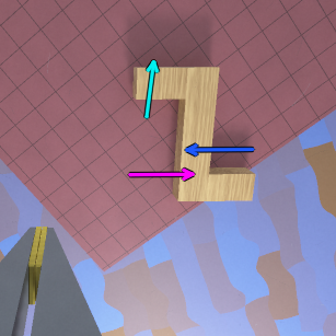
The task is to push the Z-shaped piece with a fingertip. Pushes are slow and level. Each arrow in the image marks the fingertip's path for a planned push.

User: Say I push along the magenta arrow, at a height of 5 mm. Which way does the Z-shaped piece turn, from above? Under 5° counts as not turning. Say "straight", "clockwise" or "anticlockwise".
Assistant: anticlockwise
